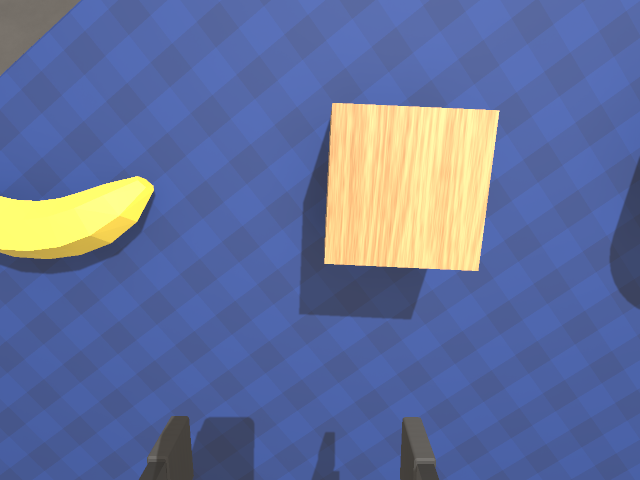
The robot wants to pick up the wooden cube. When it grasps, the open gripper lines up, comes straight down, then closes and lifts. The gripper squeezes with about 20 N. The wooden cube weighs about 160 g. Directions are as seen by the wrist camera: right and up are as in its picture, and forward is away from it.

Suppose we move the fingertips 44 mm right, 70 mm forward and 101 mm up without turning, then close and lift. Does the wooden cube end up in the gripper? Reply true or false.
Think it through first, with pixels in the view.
Open fingertips: (322, 178) and (461, 177)
Their height above the table: 21 mm
Way in: clear.
The fingers overlap it by 44 mm from their tips.
Width at the pads: 65 mm
Once gripped, the pads press on it head-on.
Weight: about 160 g
Center of mass: (394, 184), 3 mm horizontally from the middle of where it's gripped
The pads can hold that.
Answer: true

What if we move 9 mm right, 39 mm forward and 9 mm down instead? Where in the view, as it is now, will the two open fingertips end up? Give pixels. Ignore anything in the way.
(240, 421) and (402, 422)

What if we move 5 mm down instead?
(191, 460) and (400, 461)
